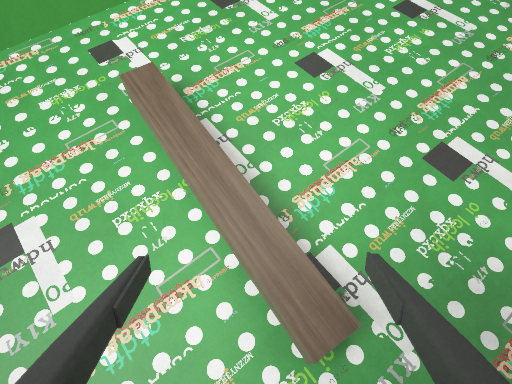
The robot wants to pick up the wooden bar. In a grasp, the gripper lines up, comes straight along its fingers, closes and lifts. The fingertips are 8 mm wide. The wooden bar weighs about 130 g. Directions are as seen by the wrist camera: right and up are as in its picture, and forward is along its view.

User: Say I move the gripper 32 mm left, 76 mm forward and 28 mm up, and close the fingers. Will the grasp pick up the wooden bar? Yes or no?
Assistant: No
